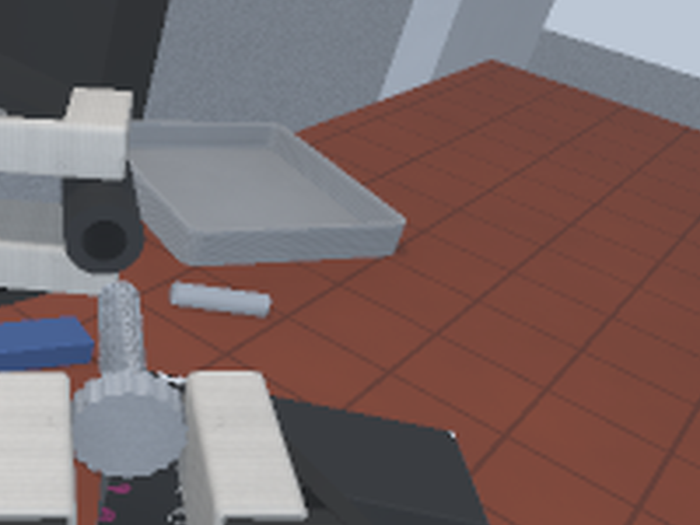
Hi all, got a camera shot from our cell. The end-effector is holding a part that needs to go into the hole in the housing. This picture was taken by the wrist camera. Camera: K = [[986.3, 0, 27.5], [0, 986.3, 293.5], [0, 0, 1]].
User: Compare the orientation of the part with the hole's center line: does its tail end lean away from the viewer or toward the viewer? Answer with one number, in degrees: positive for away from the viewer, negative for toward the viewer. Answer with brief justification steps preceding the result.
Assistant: Tip at [118, 296]
20 mm back along its center line: [124, 391]
If it were straight, that would be at [129, 382]
The difference has a component of 8.5 px away from the viewer
At about 6.3 px/mm, that's 8.5 / 6.3 = 1.3 mm
Its tail end leans asin(1.3 / 20) = 4° that way, so its tip points toward the viewer
Final answer: 4
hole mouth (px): [104, 240]
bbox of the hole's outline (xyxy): [81, 220, 127, 260]
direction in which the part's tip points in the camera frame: [0.03, -0.60, 0.80]
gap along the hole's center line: 13.7 mm
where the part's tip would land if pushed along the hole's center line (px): [111, 248]
